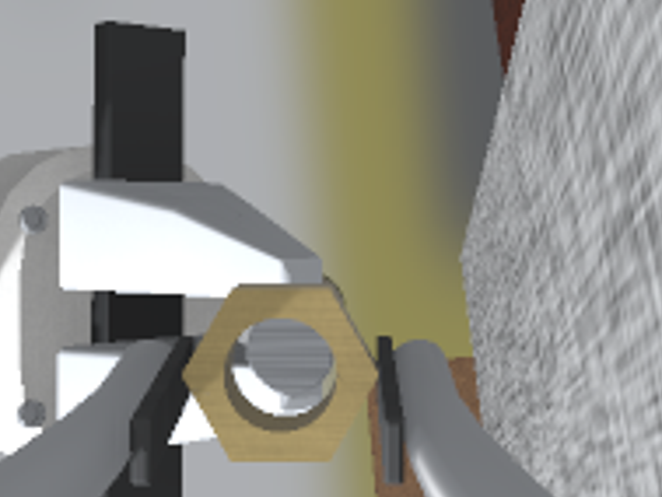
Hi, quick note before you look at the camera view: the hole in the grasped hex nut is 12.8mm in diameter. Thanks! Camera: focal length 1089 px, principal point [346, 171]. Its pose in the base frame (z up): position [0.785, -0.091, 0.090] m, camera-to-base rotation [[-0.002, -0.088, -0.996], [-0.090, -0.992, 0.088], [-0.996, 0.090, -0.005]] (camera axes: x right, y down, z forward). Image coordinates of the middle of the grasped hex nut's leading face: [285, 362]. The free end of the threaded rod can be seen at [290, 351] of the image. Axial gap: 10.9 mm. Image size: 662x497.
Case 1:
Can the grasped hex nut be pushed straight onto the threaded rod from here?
Yes. It's lined up and straight, so slide it straight on.
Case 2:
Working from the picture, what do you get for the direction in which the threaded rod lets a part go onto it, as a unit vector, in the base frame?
[-1.00, 0.05, 0.00]
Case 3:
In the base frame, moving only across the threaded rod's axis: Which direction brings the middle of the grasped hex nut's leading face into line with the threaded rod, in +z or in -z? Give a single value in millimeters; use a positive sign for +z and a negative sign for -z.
0.0
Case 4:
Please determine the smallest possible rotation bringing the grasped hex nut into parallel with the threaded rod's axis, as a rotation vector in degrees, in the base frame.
[0, 0, 0]
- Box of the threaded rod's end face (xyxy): [246, 307, 333, 394]
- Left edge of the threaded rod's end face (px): [246, 351]
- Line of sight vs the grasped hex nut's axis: 8°
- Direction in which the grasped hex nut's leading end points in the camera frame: [0.00, 0.04, 1.00]
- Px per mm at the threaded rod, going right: 7.6
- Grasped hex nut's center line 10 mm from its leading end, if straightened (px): [280, 374]
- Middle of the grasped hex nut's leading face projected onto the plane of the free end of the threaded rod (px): [290, 351]
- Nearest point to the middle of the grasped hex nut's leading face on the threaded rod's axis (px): [285, 362]
